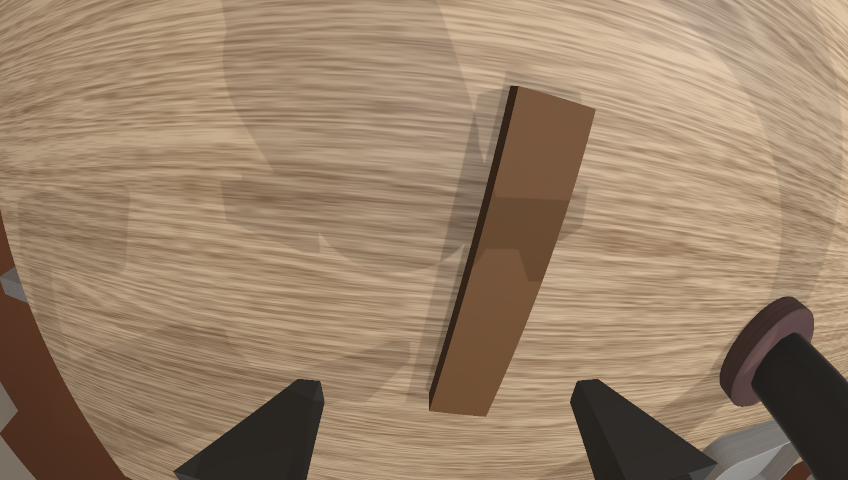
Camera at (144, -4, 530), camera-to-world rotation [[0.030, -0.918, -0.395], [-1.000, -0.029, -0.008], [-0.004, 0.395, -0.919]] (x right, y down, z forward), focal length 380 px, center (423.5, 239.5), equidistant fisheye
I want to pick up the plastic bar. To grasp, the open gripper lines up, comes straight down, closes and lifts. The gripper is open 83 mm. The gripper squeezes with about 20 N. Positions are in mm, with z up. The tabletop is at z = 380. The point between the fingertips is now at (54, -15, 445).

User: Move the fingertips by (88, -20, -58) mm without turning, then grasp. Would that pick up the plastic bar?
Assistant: Yes

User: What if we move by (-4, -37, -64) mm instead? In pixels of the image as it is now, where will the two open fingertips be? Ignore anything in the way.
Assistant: (433, 302) and (599, 300)

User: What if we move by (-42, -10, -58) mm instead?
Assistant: (377, 368) and (538, 367)
